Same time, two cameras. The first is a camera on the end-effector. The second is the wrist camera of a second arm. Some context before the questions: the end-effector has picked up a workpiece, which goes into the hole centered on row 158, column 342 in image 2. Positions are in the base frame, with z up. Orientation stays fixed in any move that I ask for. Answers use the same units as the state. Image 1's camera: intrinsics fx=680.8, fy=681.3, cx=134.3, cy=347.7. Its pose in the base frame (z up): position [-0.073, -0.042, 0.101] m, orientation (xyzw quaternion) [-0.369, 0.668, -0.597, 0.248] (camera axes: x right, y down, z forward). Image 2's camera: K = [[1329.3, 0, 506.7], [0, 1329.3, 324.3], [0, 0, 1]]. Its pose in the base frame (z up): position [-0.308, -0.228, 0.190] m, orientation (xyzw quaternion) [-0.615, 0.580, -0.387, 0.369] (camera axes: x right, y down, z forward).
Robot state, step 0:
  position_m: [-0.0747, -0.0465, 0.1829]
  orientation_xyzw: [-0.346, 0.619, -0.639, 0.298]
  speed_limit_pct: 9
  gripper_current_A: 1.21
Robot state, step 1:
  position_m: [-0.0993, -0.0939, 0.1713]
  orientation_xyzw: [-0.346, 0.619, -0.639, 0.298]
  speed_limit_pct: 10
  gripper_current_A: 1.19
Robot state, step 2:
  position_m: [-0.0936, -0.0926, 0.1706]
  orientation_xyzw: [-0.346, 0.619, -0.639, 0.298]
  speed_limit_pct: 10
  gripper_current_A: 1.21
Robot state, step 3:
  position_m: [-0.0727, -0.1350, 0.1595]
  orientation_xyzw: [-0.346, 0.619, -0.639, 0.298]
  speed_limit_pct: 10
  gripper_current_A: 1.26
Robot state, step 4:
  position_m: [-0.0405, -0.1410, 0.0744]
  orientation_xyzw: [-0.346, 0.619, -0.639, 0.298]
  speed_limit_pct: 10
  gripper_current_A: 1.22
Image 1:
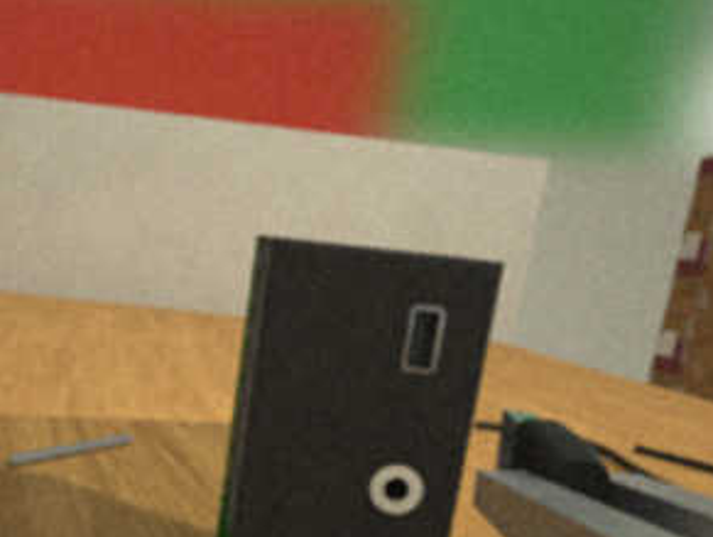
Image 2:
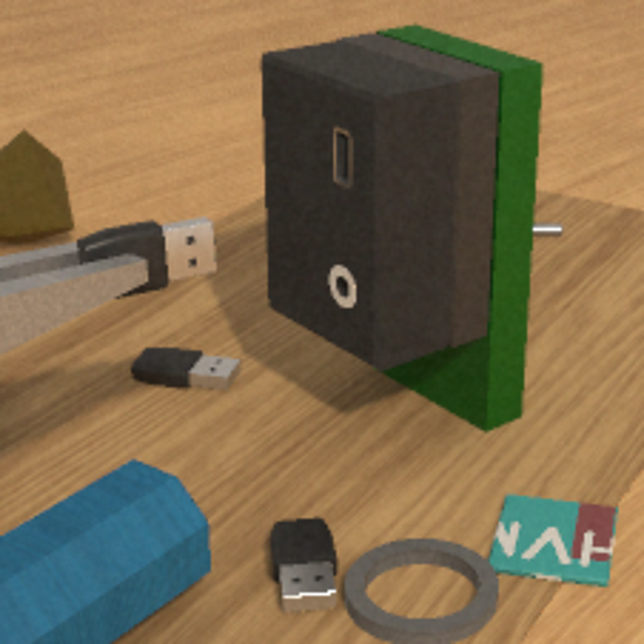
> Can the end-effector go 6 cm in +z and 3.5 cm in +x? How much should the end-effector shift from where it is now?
[0.0350, 0.0000, 0.0600]
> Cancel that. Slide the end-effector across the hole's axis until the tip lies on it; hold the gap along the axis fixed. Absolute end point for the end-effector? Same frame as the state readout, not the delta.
[-0.0375, -0.1379, 0.0858]
